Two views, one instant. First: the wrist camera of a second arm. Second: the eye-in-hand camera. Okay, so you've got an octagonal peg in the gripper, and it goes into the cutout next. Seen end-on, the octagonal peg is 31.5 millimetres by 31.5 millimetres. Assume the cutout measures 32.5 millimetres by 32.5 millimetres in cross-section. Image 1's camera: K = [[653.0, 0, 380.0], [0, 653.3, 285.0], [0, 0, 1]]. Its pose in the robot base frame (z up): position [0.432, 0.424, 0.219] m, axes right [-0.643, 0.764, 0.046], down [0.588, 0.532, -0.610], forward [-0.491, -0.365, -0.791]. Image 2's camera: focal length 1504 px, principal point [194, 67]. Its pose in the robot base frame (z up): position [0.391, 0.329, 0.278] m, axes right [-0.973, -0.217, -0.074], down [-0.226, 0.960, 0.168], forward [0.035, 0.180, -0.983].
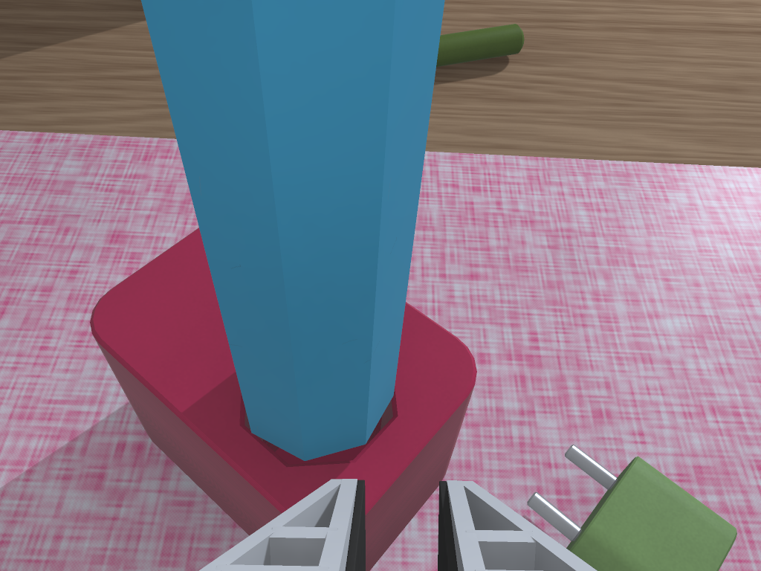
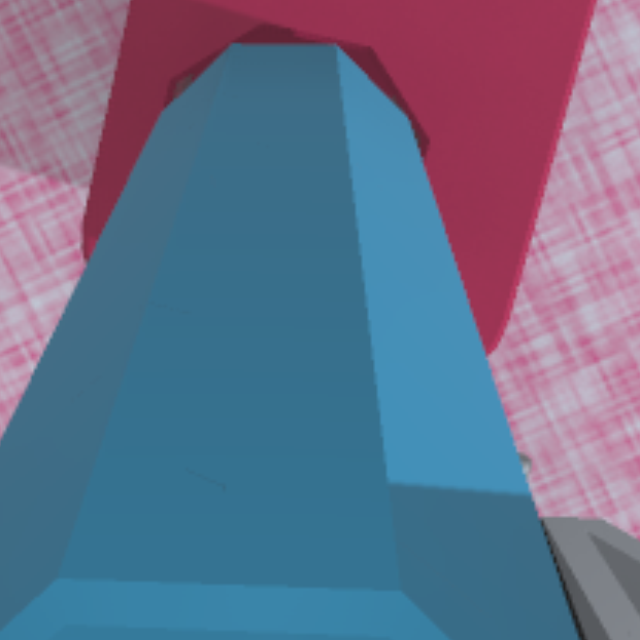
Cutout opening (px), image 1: [318, 391]
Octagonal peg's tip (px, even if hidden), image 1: [317, 390]
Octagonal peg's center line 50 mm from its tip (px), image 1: [307, 241]
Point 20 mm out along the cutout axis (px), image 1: [315, 343]
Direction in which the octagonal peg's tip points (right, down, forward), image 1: [-0.05, 0.61, 0.79]
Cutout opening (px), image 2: [286, 161]
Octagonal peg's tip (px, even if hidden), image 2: [283, 162]
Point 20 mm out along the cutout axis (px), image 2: [284, 201]
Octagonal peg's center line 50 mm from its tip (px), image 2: [274, 281]
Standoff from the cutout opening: 0.0011 m
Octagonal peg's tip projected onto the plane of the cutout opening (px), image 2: [283, 161]
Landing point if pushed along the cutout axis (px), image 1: [317, 392]
